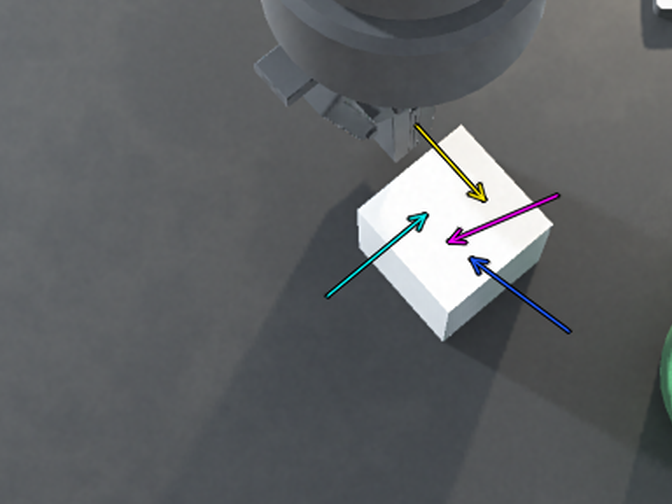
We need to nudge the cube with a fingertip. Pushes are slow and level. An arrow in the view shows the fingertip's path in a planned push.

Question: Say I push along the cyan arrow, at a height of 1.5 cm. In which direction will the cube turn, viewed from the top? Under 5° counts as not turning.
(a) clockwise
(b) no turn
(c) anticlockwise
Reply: a
